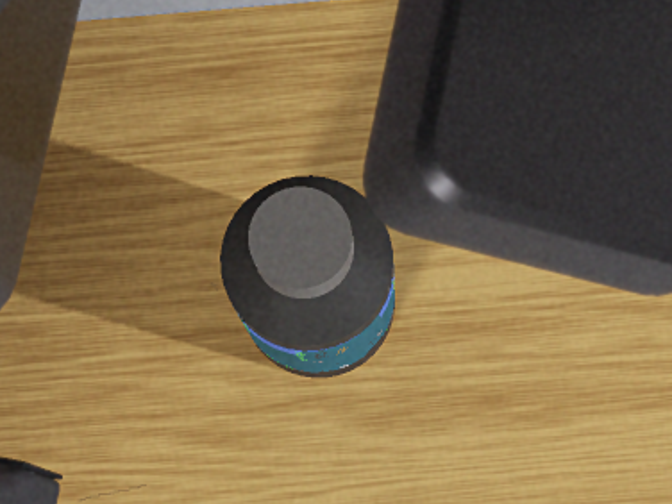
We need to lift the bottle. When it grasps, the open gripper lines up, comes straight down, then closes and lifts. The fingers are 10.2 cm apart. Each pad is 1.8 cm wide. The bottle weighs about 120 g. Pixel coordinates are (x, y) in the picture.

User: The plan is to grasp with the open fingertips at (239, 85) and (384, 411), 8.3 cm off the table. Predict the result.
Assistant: It's held firmly, and lifts cleanly.
